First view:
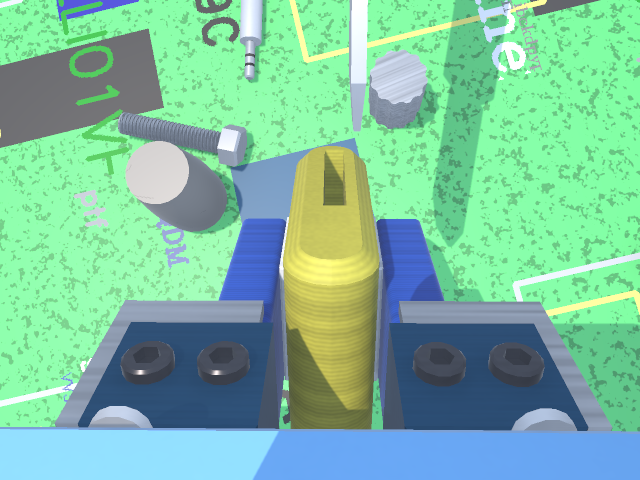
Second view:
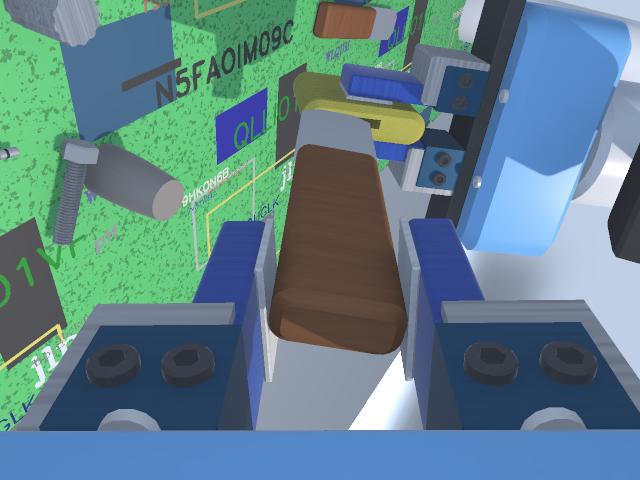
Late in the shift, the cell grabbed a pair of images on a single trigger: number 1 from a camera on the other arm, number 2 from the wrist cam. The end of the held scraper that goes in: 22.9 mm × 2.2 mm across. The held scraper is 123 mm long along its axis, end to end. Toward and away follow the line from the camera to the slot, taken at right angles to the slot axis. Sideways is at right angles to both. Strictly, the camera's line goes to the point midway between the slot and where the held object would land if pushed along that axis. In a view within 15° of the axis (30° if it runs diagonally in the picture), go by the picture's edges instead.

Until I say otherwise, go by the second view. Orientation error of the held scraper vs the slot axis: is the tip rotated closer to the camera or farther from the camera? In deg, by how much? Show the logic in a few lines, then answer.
Tip at (335, 113)
50 mm back along its center line: (335, 164)
If it were straight, that would be at (361, 166)
The difference has a component of 13.5 px closer to the camera
At about 3.43 px/mm, that's 13.5 / 3.43 = 3.9 mm
Its back end leans asin(3.9 / 50) = 4° that way, so its tip points farther from the camera
Answer: 4° farther
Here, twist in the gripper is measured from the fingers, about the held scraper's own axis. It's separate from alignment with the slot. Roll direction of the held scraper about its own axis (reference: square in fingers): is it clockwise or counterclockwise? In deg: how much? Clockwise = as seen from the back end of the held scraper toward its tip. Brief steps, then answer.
Across its tip, its midline runs from (318, 110) to (352, 116)
Square in the fingers, that would run from (317, 114) to (352, 113)
So it's rolled about 12° clockwise
Answer: 12° clockwise
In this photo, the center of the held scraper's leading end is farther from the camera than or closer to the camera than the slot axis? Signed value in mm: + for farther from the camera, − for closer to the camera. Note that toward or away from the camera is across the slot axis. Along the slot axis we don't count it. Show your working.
The second view: tip at (335, 113), slot at (347, 120)
The first view: tip at (355, 125), slot at (334, 174)
Let g be the gap along the axis, d the offset away from the second view's camera, and s the offset to the right in the second view
s ≈ -2.8 mm
In the second view it looks -4.1 mm out along the axis: 0.33 g + 0.94 d + 0.02 s = -4.1
In the first view it looks 8.3 mm out along the axis: 0.93 g - 0.23 d - 0.3 s = 8.3
Solving: g = 6.4 mm, d = -6.5 mm
Answer: -6.5
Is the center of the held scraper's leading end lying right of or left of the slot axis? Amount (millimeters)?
2.8 mm left
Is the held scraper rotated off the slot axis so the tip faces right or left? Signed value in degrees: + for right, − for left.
6
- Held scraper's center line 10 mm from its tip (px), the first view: (356, 64)
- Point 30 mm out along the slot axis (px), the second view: (362, 148)
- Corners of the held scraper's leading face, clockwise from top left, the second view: (318, 109), (352, 115), (352, 118), (317, 112)
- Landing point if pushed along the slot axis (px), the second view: (332, 108)
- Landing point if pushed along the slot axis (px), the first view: (355, 161)
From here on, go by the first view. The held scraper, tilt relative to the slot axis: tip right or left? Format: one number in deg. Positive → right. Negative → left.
0
